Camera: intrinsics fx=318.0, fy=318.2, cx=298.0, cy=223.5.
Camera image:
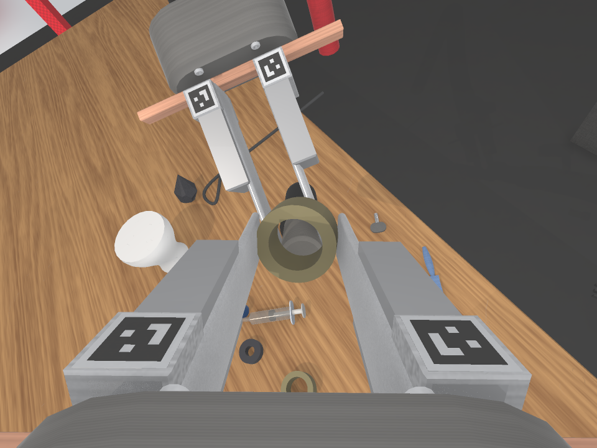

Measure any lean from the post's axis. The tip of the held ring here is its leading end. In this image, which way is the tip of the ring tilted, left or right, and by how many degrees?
Right, 9 degrees

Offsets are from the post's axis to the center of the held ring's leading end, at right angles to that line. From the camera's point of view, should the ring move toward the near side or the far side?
Toward the far side.

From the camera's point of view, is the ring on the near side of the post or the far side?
The near side.
